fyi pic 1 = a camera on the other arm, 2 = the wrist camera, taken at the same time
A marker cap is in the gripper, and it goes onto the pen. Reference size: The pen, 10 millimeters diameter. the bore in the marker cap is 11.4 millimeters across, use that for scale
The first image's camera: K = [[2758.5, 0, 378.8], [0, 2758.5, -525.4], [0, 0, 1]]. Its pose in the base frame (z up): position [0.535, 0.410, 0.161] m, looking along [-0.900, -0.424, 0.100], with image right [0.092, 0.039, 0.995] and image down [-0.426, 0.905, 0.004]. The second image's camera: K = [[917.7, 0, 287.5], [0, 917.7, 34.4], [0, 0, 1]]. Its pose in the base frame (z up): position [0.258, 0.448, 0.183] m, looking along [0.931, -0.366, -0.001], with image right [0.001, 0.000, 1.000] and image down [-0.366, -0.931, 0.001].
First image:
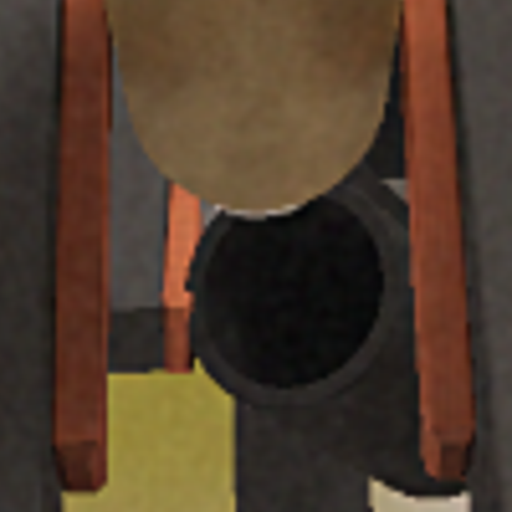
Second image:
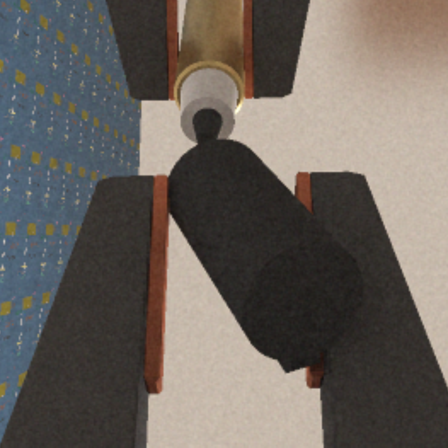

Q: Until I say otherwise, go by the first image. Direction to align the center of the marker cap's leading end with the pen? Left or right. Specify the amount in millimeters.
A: left, 1.9 mm
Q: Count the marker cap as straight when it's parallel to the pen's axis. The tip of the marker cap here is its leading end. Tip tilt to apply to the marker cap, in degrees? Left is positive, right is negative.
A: -19.3°
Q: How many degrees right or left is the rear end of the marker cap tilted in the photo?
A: 19.3° right.
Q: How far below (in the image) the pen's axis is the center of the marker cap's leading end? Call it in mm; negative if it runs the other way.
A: 3.8
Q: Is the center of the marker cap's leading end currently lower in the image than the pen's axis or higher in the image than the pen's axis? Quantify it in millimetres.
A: lower, 3.8 mm
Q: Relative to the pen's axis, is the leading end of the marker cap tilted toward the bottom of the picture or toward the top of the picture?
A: up
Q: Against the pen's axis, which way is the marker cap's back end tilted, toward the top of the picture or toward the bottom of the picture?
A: down
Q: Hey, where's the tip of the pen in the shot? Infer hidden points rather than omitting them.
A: [258, 155]
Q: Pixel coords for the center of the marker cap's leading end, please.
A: [291, 288]
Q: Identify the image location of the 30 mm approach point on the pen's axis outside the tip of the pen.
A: [260, 251]
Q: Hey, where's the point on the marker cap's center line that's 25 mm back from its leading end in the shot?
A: [412, 375]
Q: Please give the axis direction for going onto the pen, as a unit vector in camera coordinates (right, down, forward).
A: [0.03, -0.43, -0.90]
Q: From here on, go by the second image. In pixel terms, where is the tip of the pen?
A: [206, 141]
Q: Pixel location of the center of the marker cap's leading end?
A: [214, 186]
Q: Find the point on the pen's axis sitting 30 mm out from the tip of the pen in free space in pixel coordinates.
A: [200, 252]
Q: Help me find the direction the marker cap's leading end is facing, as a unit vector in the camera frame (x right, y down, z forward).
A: [-0.38, -0.25, 0.89]
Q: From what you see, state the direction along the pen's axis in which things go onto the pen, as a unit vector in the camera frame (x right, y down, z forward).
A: [-0.06, -0.37, 0.93]
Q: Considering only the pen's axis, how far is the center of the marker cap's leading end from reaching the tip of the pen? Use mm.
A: 20.2 mm
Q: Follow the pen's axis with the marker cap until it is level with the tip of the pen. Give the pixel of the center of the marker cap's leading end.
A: [217, 119]
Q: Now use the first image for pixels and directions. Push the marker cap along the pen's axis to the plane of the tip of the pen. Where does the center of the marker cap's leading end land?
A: [294, 227]
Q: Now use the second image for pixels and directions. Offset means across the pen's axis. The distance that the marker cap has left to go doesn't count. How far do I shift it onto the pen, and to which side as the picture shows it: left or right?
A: 1.5 mm to the left
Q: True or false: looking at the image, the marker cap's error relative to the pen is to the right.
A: True
